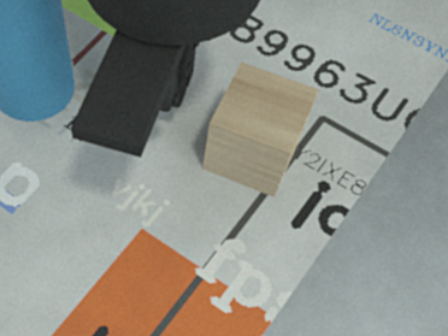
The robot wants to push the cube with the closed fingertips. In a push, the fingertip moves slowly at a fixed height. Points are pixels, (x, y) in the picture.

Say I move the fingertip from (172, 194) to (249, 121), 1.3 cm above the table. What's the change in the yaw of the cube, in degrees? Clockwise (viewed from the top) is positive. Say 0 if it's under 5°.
78
